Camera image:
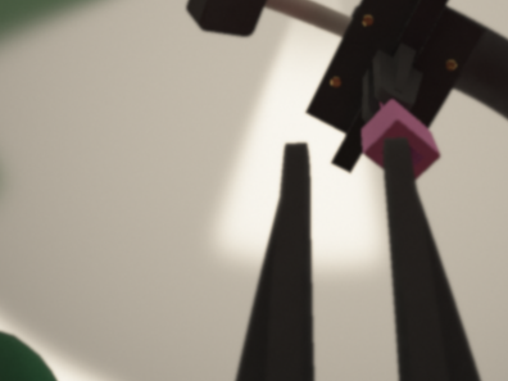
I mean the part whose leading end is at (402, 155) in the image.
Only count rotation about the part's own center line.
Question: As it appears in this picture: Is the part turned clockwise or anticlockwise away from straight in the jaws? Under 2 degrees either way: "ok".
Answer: Clockwise
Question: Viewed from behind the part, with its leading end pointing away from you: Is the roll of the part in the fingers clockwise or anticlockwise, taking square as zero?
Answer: Anticlockwise
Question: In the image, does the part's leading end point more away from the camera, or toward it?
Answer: Toward
